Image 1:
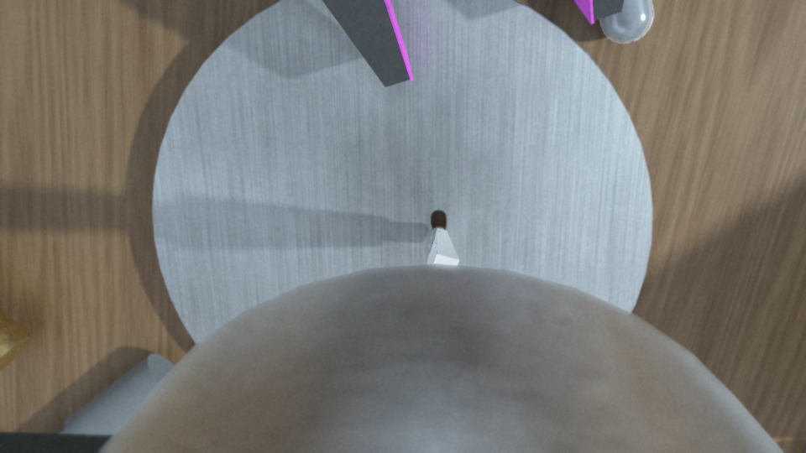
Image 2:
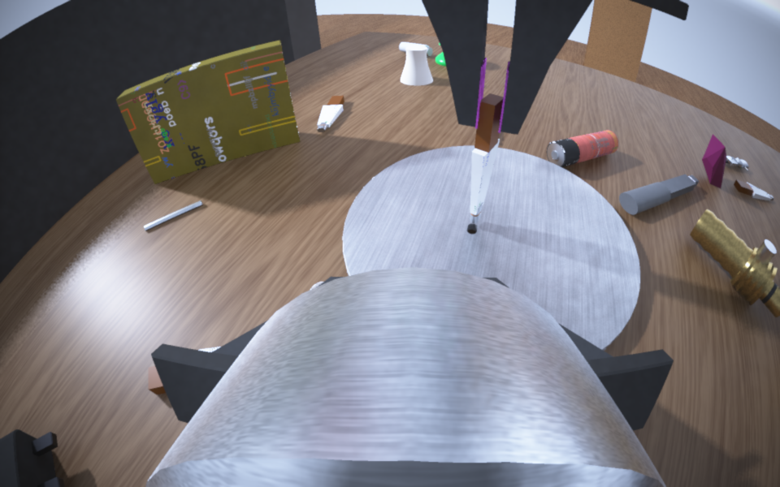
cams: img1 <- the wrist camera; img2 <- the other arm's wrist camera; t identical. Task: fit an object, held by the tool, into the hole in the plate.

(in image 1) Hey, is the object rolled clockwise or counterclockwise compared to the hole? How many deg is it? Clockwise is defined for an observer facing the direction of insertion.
clockwise, 16°
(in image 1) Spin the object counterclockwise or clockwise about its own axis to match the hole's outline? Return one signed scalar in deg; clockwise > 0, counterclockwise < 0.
-16
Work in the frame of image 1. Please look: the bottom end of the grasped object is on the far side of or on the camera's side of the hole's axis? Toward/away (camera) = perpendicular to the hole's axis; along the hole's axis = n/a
far side
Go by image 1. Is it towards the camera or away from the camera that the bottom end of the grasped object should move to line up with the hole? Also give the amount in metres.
towards, 0.004 m
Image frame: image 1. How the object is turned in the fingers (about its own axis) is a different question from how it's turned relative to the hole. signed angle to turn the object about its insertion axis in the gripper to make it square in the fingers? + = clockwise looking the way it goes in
-16°
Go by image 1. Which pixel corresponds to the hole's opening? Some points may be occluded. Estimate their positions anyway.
(438, 221)
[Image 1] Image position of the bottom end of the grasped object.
(437, 236)
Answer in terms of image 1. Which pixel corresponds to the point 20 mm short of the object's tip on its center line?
(437, 259)
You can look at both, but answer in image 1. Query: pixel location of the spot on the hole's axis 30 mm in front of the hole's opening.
(438, 254)
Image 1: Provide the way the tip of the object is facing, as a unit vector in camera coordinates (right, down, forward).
[0.07, -0.28, 0.96]
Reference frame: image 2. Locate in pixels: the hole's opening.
(472, 228)
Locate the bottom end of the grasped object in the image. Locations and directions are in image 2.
(474, 219)
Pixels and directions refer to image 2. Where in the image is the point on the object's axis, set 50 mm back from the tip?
(488, 127)
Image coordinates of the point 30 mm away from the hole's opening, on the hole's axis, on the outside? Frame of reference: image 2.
(480, 178)
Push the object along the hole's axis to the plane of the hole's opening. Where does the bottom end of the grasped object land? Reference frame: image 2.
(474, 223)
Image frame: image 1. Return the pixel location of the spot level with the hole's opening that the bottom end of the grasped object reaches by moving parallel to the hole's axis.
(437, 233)
